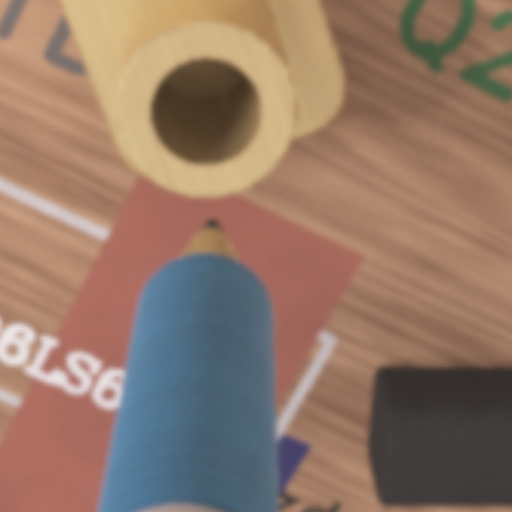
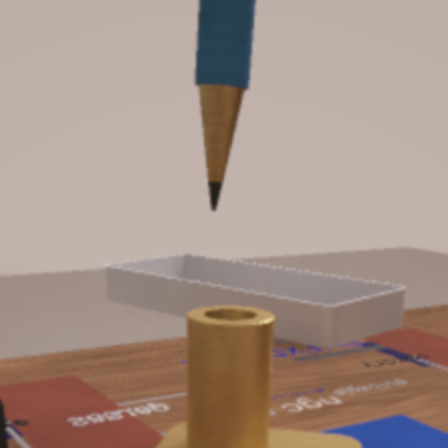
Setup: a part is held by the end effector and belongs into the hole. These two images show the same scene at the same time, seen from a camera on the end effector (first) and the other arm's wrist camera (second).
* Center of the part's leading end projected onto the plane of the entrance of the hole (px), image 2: [212, 312]
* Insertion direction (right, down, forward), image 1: [0.01, -0.29, 0.96]
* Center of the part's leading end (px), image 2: [213, 211]
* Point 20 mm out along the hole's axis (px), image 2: [231, 254]

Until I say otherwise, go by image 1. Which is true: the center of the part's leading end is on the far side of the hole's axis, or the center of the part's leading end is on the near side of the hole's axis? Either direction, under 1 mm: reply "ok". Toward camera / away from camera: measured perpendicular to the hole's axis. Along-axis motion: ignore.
Far side

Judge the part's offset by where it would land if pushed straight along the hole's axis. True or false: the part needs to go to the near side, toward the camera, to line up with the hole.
True
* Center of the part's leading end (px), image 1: [212, 224]
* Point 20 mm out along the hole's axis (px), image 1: [208, 149]
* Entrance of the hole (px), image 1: [206, 112]
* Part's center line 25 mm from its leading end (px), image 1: [207, 284]
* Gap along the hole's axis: 33.4 mm

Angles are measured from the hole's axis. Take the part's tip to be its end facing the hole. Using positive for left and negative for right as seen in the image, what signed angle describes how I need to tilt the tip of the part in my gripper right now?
3°

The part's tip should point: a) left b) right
a

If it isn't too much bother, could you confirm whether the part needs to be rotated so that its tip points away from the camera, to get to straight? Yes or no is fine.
No
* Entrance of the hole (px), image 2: [230, 314]
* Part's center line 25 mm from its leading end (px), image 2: [219, 128]
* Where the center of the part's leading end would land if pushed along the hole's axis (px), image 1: [208, 153]

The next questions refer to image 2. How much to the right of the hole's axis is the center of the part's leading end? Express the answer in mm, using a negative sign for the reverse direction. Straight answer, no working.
-6.3

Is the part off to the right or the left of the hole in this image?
The left
